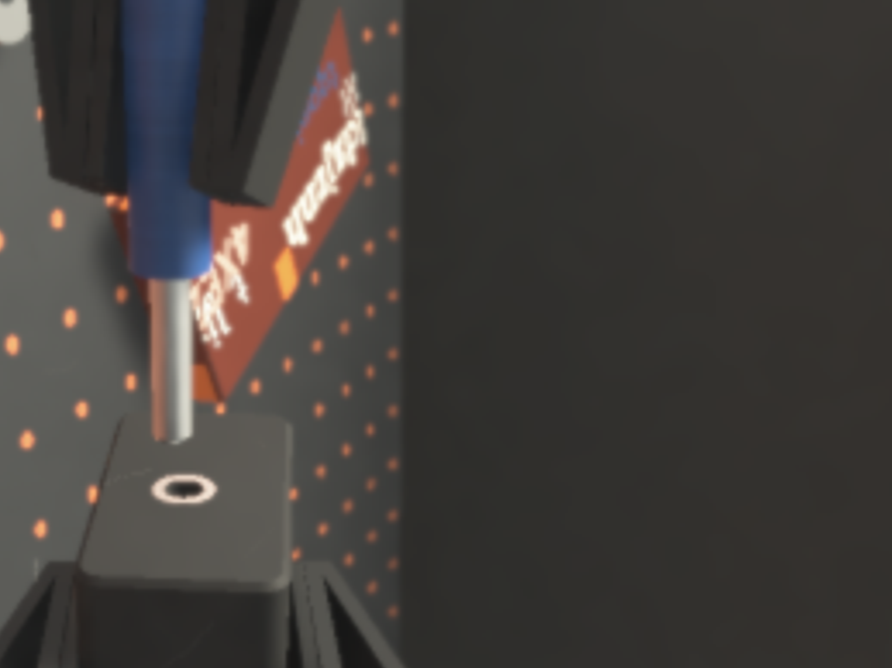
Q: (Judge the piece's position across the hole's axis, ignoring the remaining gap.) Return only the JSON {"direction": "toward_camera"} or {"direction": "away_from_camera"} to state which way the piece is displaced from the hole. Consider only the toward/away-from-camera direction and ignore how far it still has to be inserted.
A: {"direction": "toward_camera"}

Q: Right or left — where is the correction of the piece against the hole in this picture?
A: Right
